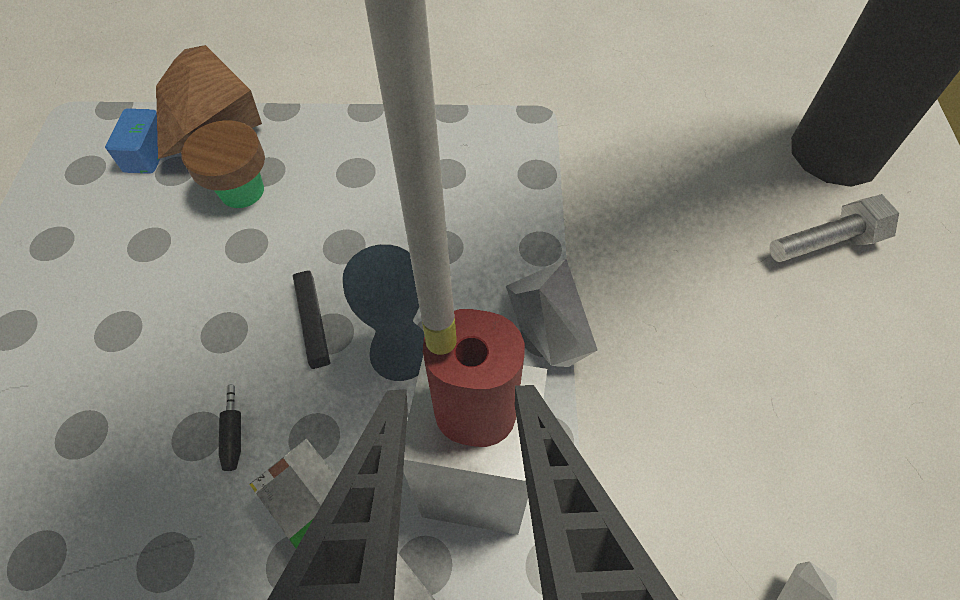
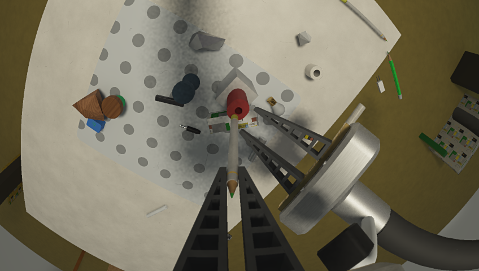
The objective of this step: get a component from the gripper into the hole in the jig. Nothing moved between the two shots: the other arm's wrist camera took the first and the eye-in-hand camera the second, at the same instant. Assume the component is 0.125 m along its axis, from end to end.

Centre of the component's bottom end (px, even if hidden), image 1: (441, 342)
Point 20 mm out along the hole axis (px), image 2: (239, 117)
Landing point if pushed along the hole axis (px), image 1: (442, 349)
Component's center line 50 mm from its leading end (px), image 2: (233, 138)

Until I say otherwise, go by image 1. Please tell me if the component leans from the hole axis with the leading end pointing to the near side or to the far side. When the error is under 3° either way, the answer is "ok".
ok

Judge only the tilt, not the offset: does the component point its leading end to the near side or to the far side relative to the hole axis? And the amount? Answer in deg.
Near side, 2°
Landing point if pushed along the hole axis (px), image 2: (234, 116)
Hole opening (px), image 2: (238, 110)

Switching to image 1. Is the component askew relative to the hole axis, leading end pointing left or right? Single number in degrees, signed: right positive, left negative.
0
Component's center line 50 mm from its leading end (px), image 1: (422, 205)
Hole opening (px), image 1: (471, 351)
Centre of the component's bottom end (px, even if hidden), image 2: (234, 117)
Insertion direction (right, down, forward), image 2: [-0.04, -0.45, 0.89]
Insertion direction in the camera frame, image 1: [0.00, 0.51, 0.86]
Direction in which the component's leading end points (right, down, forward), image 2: [-0.01, -0.44, 0.90]

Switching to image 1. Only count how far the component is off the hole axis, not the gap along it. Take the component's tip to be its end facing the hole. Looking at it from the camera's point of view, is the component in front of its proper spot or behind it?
behind
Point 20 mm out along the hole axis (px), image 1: (469, 311)
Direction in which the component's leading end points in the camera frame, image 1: [0.01, 0.54, 0.84]

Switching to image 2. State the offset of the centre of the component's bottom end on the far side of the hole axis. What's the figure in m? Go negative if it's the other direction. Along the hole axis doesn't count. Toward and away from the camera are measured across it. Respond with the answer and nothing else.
+0.0054

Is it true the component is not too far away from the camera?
No

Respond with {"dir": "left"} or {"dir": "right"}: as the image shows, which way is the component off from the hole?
{"dir": "left"}
